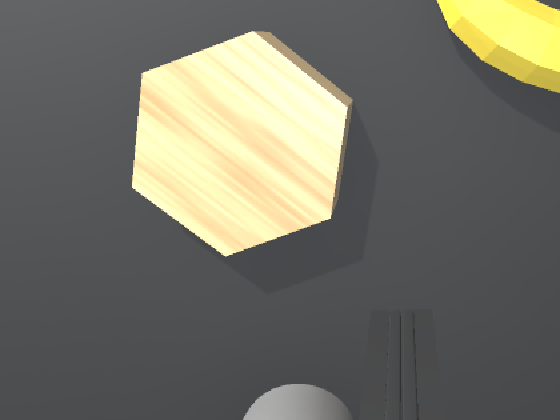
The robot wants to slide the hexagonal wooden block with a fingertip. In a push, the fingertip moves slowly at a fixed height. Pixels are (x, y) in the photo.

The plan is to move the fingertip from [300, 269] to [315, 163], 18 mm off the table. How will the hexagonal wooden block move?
It slides, and turns counterclockwise by about 25° (seen from above).
